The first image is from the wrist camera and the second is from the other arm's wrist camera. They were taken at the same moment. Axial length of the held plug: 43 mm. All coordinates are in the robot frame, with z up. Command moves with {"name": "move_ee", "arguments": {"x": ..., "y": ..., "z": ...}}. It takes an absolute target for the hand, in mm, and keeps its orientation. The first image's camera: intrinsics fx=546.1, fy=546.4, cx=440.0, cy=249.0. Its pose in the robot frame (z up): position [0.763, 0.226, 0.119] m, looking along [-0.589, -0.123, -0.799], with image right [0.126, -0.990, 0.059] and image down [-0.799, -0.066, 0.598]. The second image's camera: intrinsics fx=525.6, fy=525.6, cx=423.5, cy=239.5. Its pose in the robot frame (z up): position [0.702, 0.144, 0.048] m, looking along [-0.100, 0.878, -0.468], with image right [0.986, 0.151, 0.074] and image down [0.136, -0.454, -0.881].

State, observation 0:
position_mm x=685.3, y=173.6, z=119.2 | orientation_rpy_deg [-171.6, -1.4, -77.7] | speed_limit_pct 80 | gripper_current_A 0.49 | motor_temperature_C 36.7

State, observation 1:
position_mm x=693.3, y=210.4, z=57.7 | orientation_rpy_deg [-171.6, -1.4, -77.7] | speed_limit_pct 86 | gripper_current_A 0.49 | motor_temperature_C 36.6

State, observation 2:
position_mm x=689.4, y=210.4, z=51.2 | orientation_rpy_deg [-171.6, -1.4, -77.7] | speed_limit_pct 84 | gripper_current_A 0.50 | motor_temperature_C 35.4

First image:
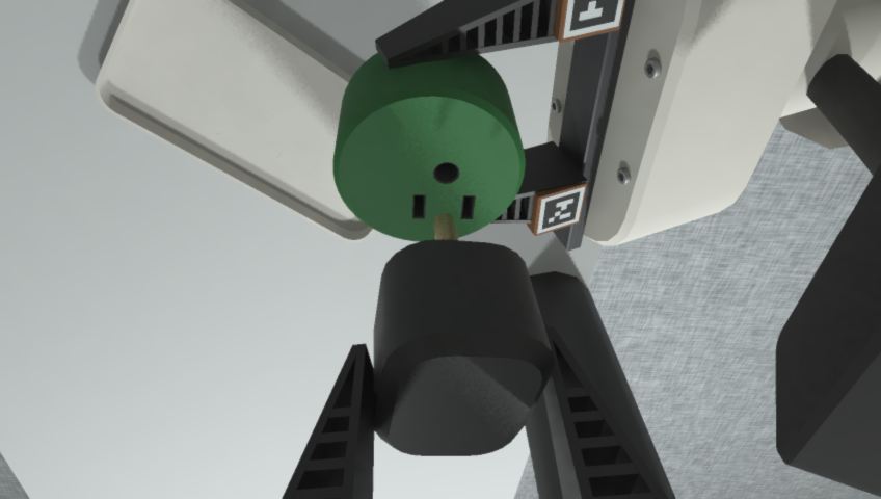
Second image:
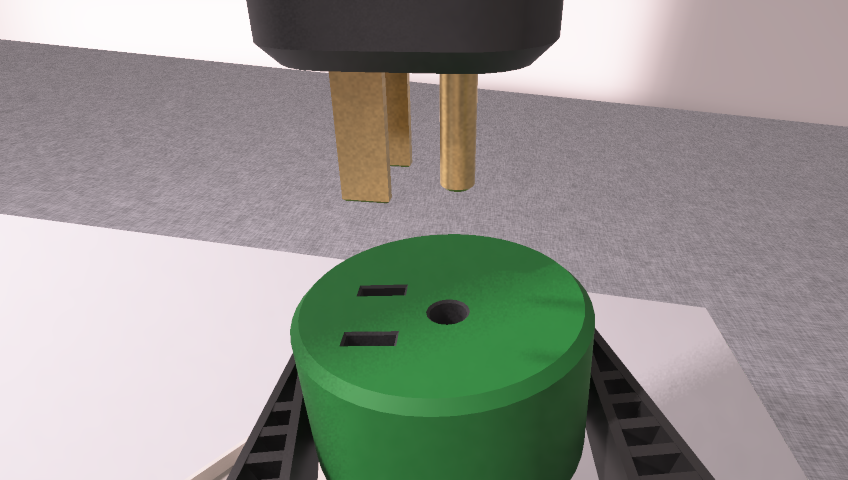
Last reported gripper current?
0.50 A
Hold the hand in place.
{"name": "move_ee", "arguments": {"x": 689.4, "y": 210.4, "z": 51.2}}
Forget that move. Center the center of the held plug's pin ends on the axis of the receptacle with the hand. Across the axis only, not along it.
{"name": "move_ee", "arguments": {"x": 687.3, "y": 207.7, "z": 50.9}}
